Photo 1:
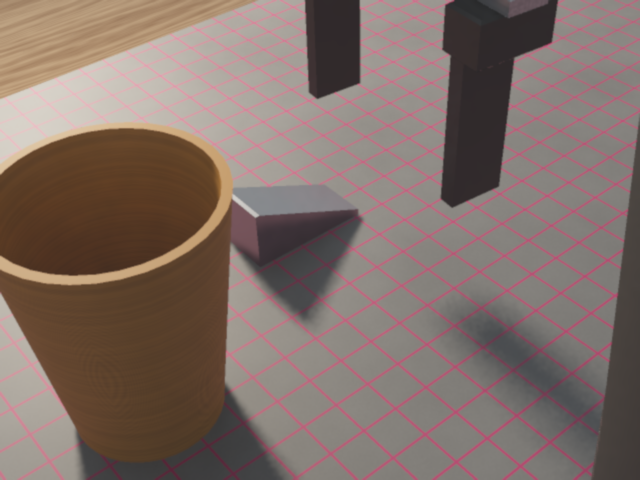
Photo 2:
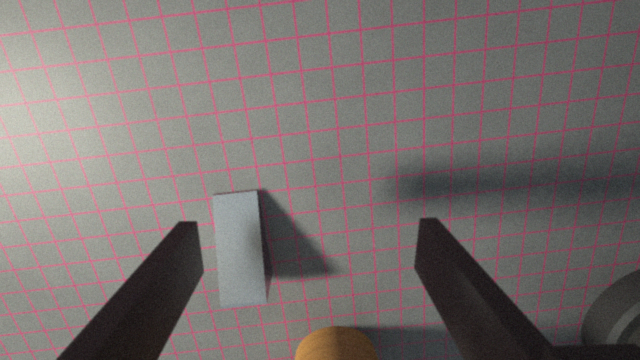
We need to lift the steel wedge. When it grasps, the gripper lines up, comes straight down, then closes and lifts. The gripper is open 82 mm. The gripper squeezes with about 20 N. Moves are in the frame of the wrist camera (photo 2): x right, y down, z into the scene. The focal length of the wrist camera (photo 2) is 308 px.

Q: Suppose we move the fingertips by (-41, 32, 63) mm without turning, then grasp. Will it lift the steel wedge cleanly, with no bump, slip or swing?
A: Yes

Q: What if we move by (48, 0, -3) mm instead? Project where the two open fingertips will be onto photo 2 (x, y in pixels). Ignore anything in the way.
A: (328, 248) and (546, 245)

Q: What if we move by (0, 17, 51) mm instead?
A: (237, 258) and (387, 255)

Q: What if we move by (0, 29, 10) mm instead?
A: (210, 314) and (409, 309)

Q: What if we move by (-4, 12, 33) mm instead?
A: (219, 256) and (387, 253)
